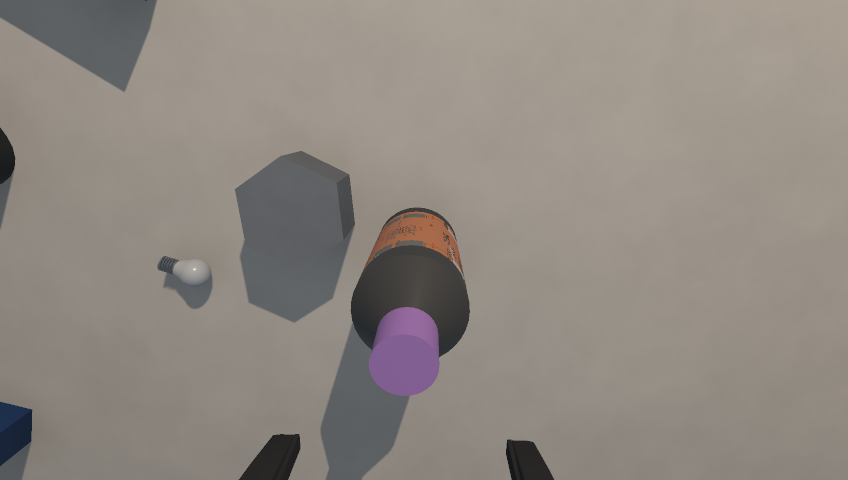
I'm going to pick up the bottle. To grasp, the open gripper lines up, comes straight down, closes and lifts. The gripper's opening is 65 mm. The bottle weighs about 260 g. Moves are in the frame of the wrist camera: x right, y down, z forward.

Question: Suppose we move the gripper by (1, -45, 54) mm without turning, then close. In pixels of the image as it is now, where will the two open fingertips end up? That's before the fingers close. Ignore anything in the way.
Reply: (338, 280) and (483, 283)

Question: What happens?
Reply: The fingers miss it, and close on air.
